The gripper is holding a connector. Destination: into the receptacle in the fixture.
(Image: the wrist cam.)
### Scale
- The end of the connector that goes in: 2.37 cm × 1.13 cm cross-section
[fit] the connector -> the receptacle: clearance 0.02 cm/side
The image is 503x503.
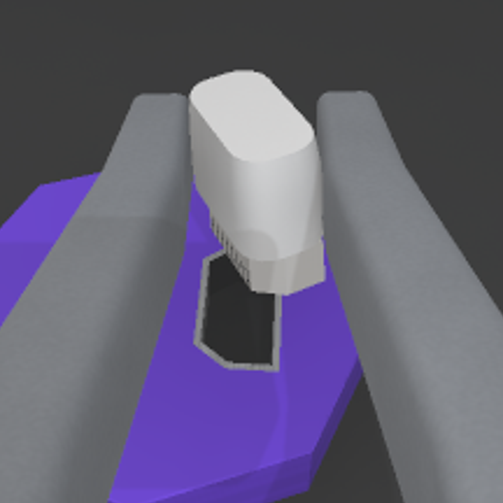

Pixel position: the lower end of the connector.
x=261, y=249

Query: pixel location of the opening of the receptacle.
x=240, y=302

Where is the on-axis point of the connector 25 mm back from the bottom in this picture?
x=251, y=127

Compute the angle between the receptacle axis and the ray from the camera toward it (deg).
40°

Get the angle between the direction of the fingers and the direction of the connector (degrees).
80°

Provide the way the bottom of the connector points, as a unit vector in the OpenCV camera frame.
[0.07, 0.86, 0.50]

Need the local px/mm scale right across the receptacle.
6.0

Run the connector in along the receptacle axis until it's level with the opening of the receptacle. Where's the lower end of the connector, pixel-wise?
x=260, y=275

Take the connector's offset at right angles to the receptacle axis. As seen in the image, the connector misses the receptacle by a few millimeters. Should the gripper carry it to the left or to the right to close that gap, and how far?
To the left, 3.2 mm

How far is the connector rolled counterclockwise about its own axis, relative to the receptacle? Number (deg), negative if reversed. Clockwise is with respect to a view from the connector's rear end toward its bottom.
+28

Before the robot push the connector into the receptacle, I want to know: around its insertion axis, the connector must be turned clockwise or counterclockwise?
Clockwise

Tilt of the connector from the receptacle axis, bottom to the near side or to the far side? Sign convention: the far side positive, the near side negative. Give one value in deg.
-5

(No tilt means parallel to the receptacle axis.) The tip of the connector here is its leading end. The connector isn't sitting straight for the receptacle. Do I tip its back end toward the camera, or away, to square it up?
Toward

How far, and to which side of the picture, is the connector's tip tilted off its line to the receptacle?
6° to the right

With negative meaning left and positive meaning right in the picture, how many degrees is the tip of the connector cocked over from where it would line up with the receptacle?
6°

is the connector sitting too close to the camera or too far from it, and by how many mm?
too far from the camera, 5.9 mm

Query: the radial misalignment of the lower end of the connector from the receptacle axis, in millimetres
6.7 mm
